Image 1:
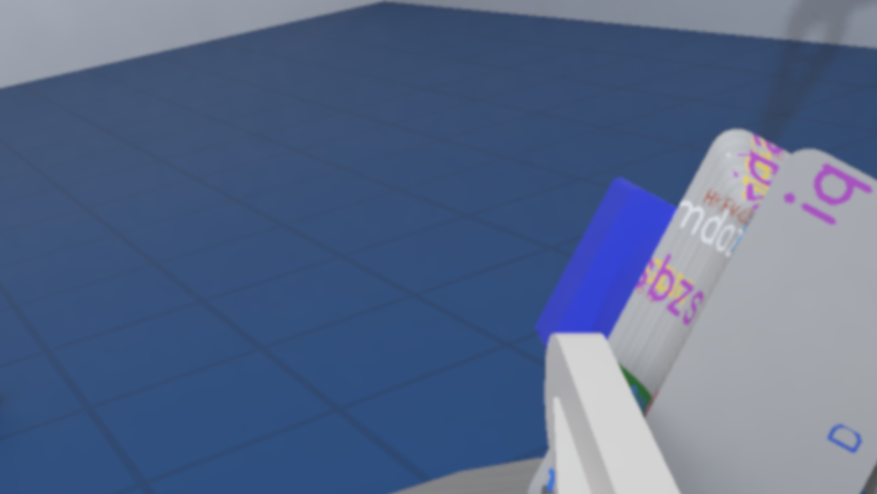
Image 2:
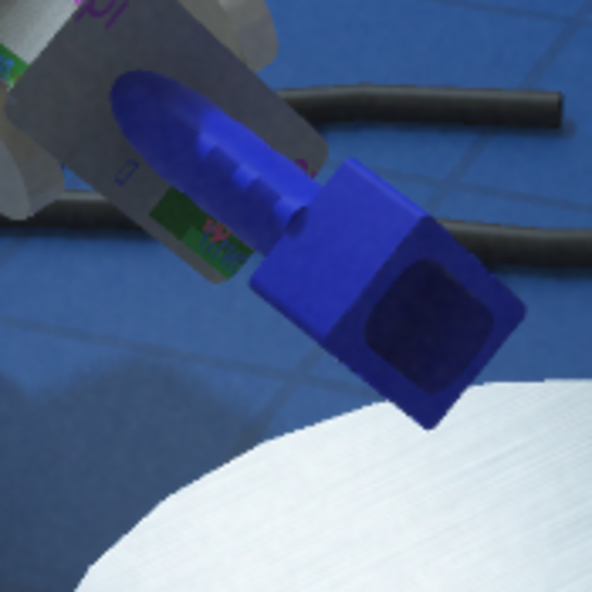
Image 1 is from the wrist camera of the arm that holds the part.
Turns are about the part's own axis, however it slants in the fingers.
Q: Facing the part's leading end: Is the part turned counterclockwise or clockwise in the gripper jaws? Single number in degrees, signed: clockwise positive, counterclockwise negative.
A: -28.2
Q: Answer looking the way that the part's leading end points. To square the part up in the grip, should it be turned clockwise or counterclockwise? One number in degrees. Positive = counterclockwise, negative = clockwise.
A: 28.2
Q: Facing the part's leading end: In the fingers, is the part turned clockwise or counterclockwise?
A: counterclockwise
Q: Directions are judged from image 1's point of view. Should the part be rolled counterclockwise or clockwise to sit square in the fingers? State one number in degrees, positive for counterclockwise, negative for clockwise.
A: 28.2
